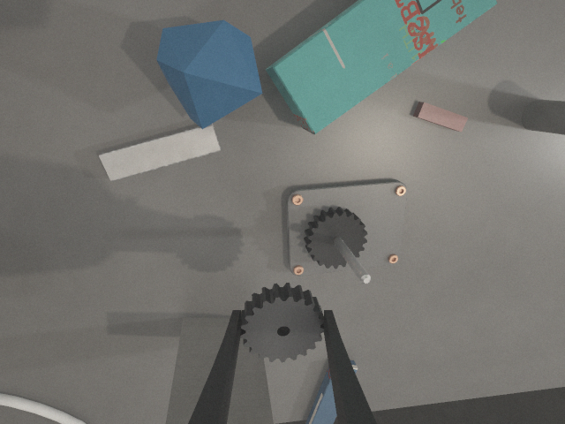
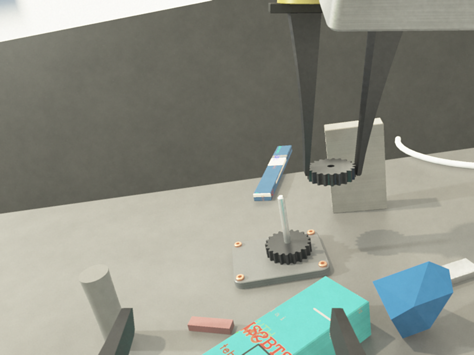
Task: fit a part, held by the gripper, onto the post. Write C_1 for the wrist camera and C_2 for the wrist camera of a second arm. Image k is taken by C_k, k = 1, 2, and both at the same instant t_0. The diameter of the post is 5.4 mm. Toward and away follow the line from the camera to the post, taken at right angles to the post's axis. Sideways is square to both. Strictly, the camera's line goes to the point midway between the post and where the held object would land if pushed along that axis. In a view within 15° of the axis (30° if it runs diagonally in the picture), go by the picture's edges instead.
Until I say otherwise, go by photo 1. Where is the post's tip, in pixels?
[366, 280]

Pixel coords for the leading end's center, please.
[281, 316]

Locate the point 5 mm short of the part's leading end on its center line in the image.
[282, 323]

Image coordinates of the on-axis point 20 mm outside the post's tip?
[385, 307]

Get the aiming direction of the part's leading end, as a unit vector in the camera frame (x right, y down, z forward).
[-0.11, -0.41, 0.91]

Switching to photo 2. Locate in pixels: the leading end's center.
[331, 177]

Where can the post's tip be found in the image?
[280, 196]

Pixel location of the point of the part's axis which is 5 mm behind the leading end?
[331, 171]

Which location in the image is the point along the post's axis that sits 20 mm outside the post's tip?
[277, 172]

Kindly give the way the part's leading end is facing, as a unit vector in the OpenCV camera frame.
[0.12, 0.93, 0.36]

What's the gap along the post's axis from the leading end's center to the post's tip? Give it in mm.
3.3 mm

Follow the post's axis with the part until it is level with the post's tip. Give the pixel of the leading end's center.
[331, 180]

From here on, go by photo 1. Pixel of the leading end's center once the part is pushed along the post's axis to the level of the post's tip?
[280, 311]

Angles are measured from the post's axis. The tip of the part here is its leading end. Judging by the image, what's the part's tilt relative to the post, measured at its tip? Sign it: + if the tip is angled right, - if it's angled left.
4°

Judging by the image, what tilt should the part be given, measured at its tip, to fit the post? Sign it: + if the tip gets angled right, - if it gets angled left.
-4°

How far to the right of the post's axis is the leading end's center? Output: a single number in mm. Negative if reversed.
-43.3

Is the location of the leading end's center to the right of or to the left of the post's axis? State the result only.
left

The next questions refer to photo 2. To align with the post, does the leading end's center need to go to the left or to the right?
left
